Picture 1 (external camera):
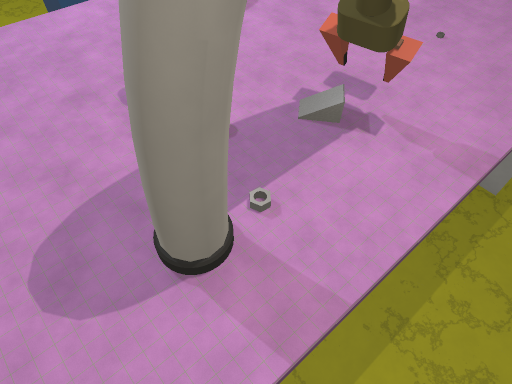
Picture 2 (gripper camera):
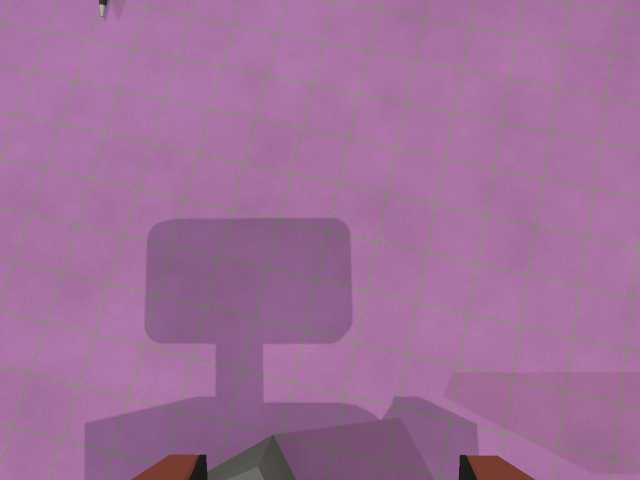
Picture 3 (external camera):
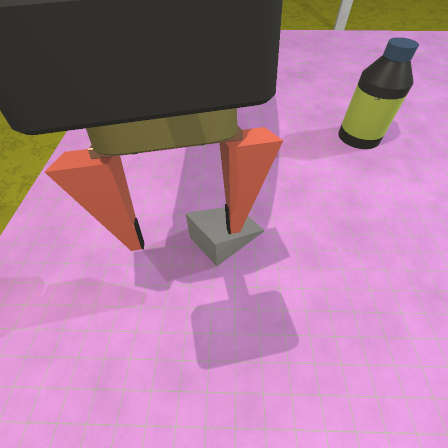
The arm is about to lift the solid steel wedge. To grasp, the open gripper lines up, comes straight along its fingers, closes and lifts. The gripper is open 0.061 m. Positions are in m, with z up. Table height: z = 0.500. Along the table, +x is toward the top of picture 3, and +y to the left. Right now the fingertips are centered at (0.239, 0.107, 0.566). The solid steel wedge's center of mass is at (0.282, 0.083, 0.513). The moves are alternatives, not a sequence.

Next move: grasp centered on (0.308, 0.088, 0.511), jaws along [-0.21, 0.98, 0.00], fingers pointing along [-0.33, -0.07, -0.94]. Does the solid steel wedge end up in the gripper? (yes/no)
no

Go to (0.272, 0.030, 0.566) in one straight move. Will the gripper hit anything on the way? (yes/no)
no
